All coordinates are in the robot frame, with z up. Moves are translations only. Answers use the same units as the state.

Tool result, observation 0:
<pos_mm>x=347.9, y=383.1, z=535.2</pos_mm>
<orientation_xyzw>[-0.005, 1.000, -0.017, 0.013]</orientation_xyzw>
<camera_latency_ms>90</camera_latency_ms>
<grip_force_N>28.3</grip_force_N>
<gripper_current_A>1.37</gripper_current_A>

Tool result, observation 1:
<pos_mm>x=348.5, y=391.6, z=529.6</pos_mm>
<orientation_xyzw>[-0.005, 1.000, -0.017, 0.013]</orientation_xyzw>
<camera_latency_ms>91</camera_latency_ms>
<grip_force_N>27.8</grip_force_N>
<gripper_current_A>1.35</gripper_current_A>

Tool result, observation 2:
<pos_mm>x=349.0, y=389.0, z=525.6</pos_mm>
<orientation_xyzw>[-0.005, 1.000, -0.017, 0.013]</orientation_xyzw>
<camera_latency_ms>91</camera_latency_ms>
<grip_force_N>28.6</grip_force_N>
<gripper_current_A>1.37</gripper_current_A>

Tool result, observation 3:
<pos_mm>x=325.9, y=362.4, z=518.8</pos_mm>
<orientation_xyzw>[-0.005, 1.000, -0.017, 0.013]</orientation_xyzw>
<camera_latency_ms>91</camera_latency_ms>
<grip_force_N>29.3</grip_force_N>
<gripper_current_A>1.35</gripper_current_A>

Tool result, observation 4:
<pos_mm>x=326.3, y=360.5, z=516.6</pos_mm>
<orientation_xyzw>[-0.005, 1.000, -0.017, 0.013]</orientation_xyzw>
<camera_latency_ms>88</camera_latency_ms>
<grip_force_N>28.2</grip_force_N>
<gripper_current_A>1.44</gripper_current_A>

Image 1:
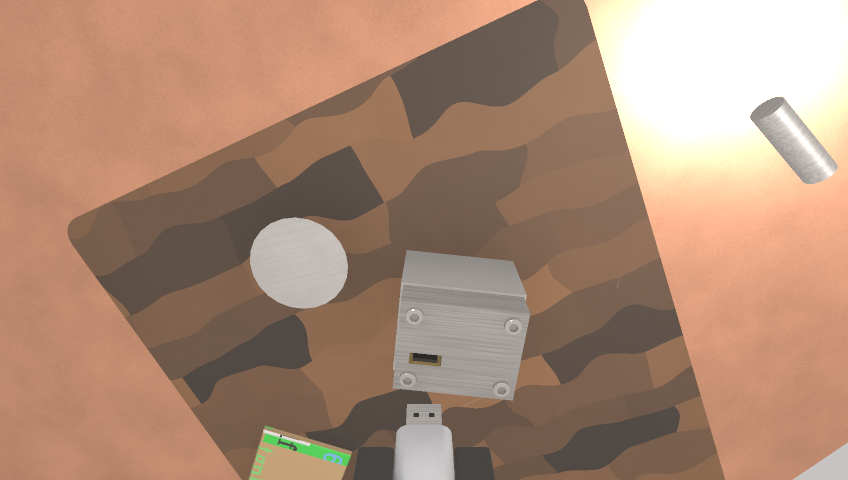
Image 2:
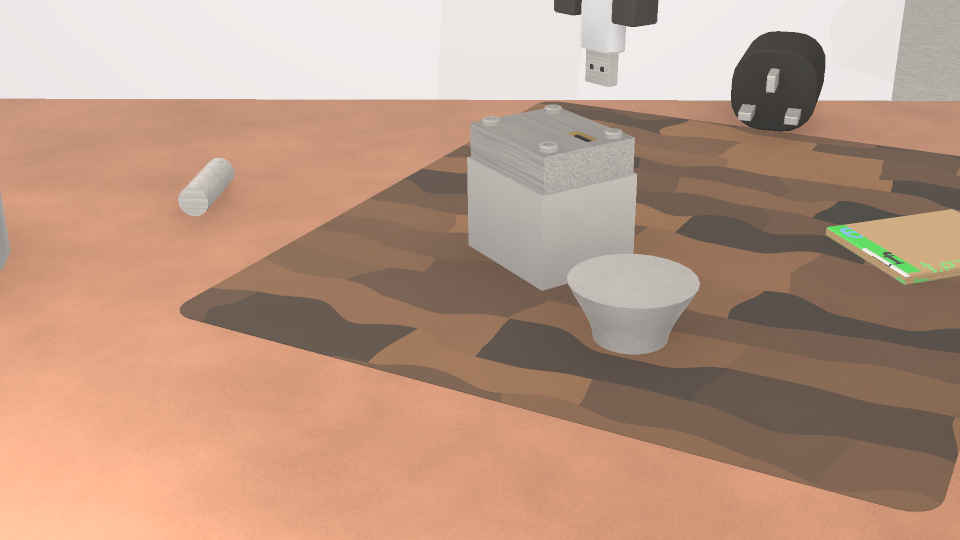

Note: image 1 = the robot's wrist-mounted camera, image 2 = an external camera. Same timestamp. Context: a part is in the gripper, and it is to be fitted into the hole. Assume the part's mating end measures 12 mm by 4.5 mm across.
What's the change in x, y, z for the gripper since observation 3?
x=0.4, y=-1.9, z=-2.2
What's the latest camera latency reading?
88 ms
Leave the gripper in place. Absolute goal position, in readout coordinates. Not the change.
x=326.3, y=360.5, z=516.6
